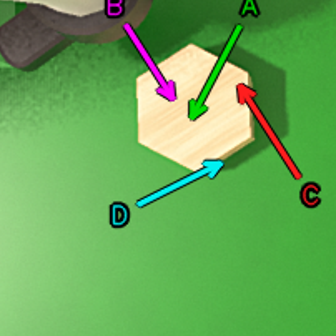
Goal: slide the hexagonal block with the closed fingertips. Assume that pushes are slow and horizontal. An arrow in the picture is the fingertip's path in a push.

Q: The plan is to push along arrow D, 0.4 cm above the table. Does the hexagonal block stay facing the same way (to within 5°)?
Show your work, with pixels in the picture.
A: The push goes from (139, 204) to (220, 163).
In the picture, it goes mostly right.
The center of mass is at (196, 109).
The push's line passes below the center of mass.
Pushing right, below the center of mass, turns it counterclockwise.
Answer: No.
